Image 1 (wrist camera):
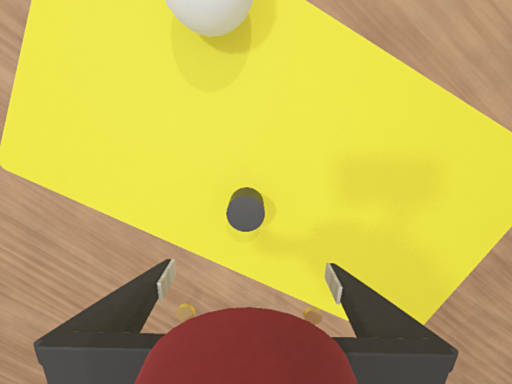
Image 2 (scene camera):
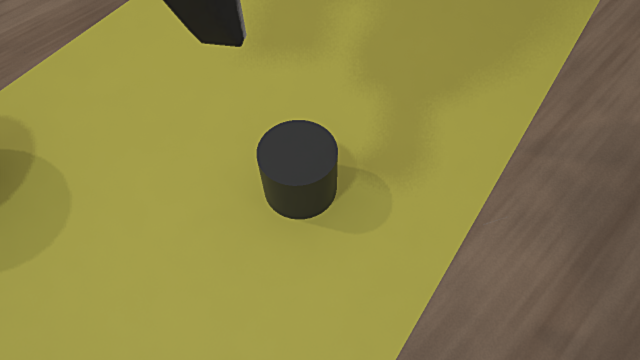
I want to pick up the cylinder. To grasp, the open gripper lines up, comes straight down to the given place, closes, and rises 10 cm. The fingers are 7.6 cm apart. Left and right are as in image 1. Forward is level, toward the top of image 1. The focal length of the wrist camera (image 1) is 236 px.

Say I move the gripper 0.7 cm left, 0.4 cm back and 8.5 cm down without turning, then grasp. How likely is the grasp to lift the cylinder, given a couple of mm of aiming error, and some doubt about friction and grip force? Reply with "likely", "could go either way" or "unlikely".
could go either way

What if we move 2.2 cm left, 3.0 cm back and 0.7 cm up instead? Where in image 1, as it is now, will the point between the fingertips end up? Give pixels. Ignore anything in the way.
(208, 325)

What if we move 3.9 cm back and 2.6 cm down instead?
(251, 296)

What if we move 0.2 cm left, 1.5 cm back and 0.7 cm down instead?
(248, 284)

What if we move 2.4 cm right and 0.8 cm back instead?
(296, 281)

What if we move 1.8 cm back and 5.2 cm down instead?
(252, 247)

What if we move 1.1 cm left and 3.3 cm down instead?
(233, 237)

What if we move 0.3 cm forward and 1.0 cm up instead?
(250, 276)

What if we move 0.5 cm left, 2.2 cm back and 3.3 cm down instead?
(244, 267)
